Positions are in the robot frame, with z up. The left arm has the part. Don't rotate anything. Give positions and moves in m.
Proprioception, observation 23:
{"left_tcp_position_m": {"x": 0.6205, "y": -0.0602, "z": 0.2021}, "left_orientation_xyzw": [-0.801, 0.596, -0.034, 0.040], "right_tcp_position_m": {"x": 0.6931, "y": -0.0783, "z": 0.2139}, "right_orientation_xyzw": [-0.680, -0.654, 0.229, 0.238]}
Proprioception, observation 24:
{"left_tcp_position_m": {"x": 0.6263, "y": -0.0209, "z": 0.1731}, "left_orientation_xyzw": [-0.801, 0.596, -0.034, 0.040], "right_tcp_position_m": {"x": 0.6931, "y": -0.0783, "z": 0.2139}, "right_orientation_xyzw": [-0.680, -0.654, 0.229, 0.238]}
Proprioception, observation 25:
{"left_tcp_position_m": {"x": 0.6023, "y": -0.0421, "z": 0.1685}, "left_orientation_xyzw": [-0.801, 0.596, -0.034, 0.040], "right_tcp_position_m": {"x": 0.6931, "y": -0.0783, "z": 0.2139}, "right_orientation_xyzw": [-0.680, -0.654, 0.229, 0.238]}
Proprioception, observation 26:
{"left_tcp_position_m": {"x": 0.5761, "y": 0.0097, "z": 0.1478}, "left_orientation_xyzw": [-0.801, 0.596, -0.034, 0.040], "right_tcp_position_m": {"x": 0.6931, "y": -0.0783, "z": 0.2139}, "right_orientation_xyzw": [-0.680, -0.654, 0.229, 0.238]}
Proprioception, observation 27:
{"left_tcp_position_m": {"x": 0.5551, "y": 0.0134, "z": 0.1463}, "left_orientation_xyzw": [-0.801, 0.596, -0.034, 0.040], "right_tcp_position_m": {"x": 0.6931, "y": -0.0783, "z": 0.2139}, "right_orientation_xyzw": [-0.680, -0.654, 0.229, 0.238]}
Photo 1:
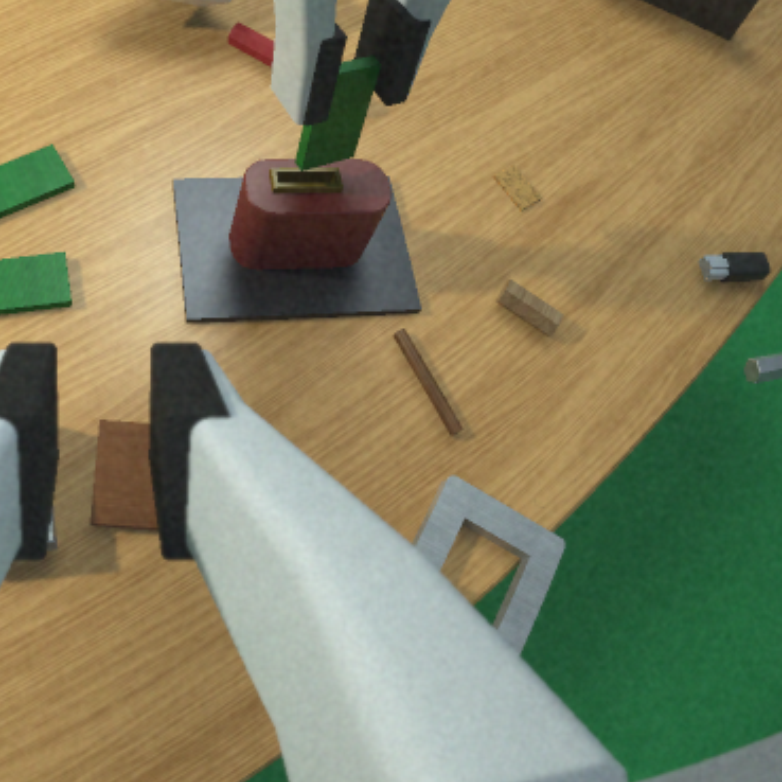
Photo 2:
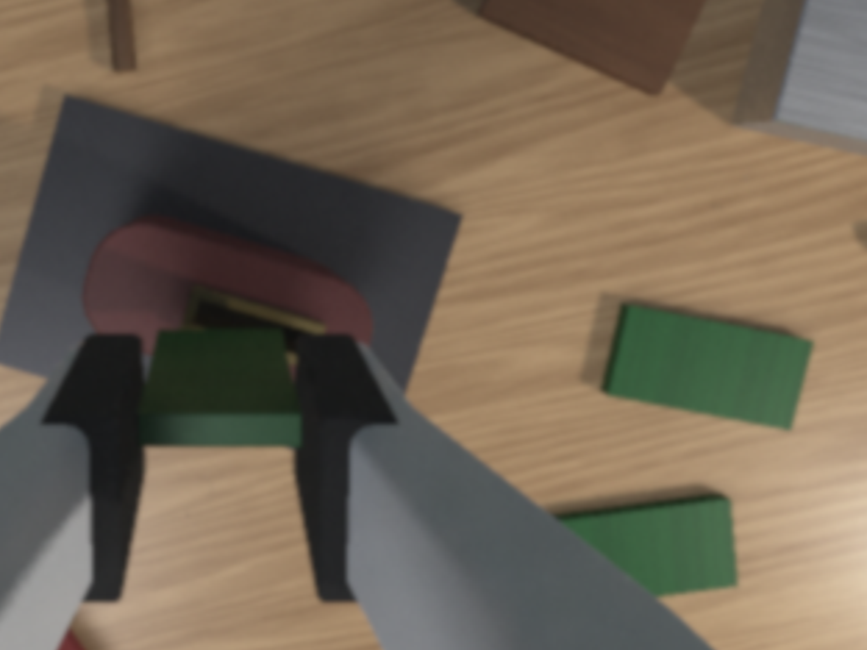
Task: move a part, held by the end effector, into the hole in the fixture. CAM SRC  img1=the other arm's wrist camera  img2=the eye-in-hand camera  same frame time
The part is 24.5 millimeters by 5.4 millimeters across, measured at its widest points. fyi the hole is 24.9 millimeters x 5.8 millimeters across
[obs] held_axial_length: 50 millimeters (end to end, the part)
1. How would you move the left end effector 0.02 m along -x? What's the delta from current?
{"x": -0.0200, "y": 0.0000, "z": 0.0000}
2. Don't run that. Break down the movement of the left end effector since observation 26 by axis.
{"x": -0.0210, "y": 0.0037, "z": -0.0015}
